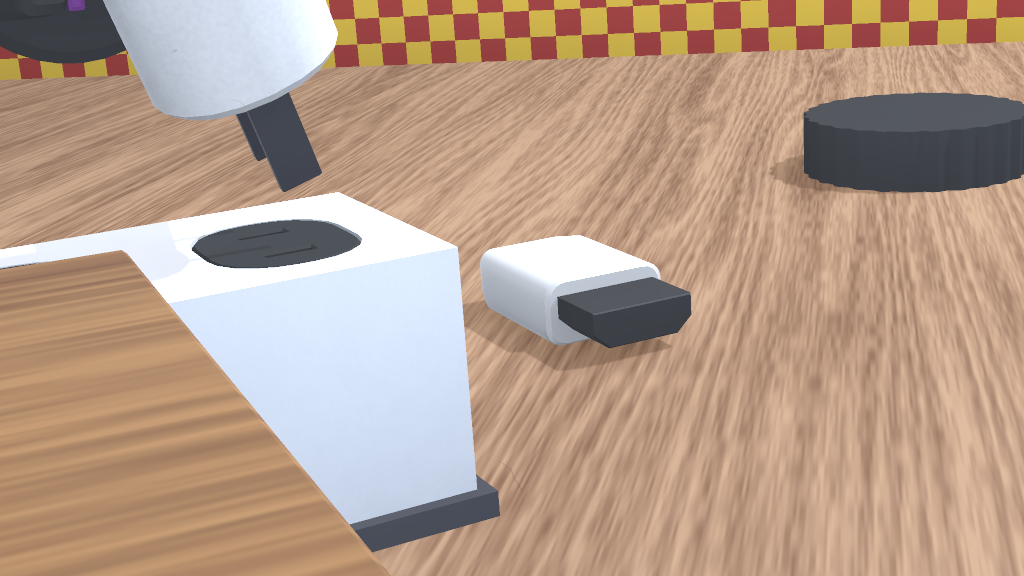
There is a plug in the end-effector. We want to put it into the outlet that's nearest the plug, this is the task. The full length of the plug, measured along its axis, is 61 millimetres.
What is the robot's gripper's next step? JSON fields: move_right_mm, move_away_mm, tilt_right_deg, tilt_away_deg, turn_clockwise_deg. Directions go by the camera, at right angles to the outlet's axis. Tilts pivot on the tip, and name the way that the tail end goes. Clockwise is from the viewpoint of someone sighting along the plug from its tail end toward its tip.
{"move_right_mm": -3.2, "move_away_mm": -3.6, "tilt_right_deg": 15, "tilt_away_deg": 16, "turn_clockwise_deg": -4}
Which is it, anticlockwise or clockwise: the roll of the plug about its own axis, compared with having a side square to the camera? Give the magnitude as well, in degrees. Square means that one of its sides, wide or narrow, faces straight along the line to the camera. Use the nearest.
anticlockwise, 8.1°
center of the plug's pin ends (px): (288, 166)
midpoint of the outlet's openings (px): (275, 242)
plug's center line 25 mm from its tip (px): (223, 16)
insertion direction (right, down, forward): [0.07, 0.96, 0.28]
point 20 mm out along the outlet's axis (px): (259, 107)
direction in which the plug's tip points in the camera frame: [0.27, 0.78, 0.56]
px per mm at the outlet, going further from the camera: 1.6
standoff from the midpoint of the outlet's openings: 10.3 mm
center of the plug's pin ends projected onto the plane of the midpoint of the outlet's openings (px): (296, 234)
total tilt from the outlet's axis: 22.2°
